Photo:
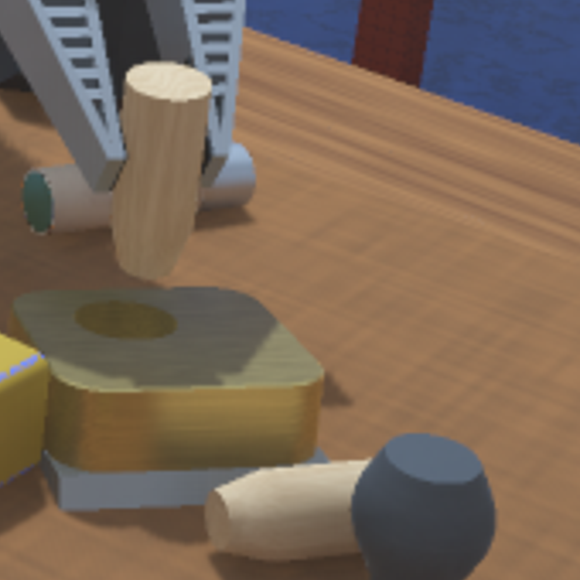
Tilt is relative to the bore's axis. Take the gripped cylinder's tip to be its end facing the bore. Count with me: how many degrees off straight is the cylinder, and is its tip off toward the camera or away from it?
10 degrees, away from the camera.
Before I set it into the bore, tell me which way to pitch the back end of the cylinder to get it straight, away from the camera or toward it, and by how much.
Away from the camera by 10°
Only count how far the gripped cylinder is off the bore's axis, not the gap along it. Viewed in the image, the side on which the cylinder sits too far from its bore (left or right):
Right
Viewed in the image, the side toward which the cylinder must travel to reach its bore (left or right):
Left
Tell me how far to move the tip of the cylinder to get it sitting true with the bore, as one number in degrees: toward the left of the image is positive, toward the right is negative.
-2°
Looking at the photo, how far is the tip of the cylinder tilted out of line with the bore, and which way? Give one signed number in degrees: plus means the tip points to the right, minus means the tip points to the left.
-2°
